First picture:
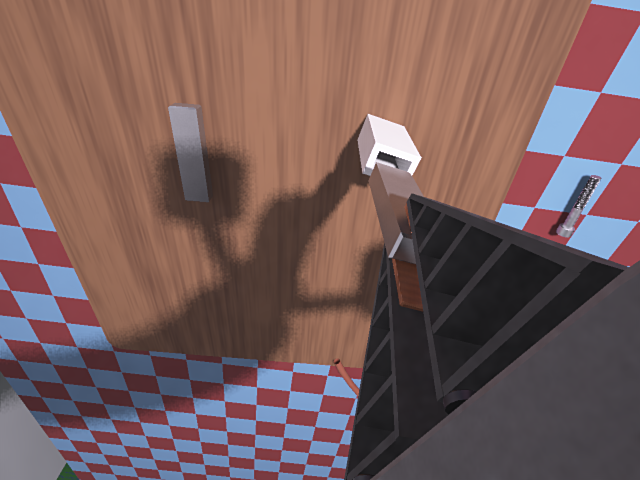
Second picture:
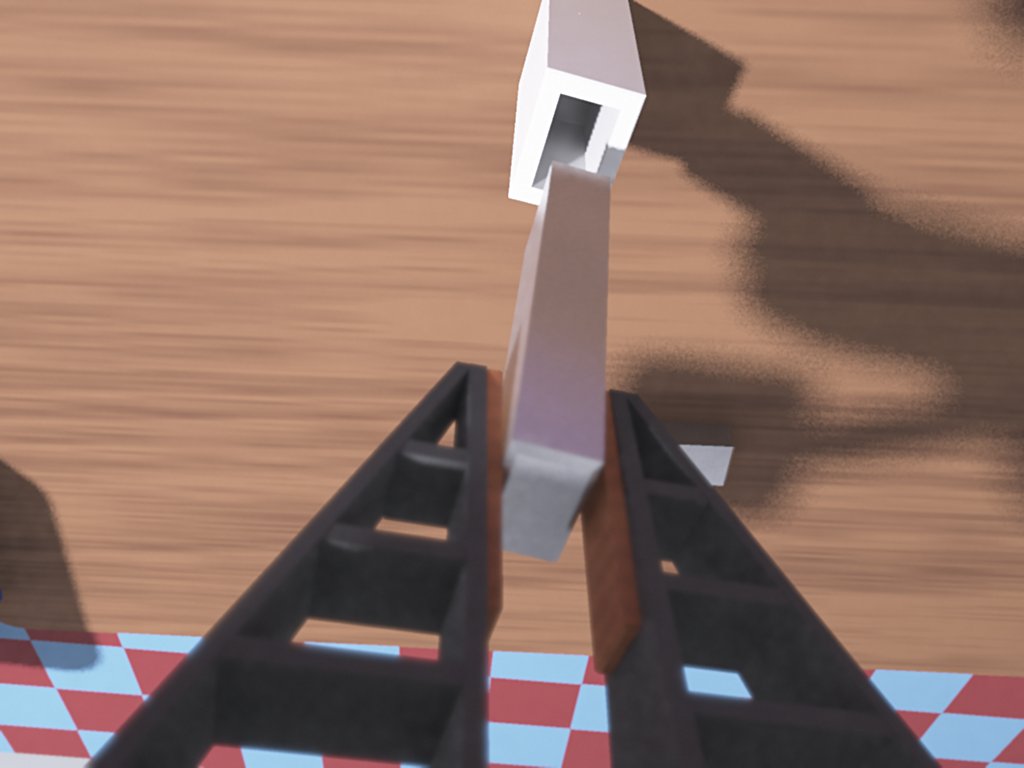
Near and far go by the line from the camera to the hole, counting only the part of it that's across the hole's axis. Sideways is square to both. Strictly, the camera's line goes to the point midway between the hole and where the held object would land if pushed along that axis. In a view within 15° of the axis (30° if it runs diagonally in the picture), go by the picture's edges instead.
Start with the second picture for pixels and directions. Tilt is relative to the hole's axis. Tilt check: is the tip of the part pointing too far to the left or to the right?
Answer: right
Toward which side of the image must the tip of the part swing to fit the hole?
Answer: Left
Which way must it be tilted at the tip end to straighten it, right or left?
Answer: left
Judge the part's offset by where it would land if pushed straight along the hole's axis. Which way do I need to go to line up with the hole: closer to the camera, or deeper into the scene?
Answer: Closer to the camera.
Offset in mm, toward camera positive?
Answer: -3 mm
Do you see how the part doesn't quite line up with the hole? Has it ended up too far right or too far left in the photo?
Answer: It's ended up too far left.
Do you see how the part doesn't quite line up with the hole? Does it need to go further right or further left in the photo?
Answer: It needs to go further right.
